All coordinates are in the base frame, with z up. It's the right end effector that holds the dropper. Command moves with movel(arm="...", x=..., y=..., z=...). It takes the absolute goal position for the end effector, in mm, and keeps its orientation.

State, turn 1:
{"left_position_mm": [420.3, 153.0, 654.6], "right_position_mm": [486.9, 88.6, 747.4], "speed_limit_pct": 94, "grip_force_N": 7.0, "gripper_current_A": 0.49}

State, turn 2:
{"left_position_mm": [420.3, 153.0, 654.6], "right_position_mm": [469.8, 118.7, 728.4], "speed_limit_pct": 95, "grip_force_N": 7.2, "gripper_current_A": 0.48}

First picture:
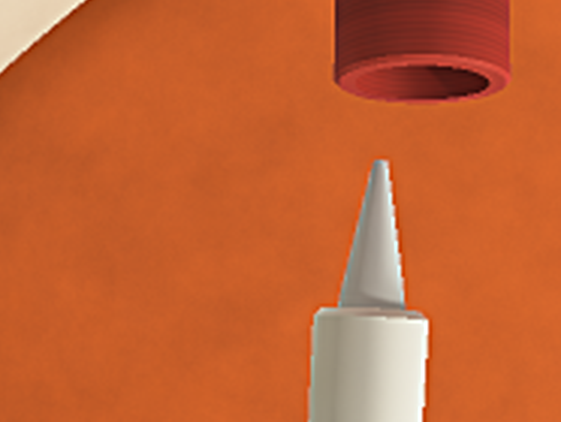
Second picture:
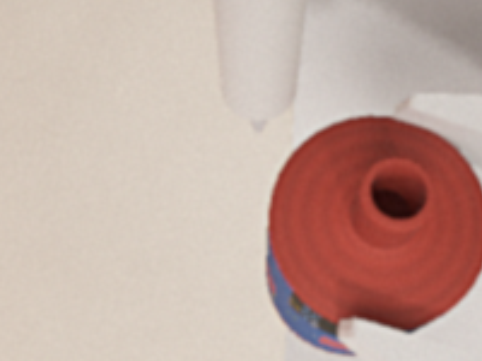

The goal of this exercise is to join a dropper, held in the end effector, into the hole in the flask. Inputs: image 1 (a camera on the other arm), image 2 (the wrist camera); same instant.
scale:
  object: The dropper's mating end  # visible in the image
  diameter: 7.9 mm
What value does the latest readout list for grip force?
7.2 N

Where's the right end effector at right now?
[469.8, 118.7, 728.4]

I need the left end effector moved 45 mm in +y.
movel(arm="left", x=420.3, y=198.0, z=654.6)
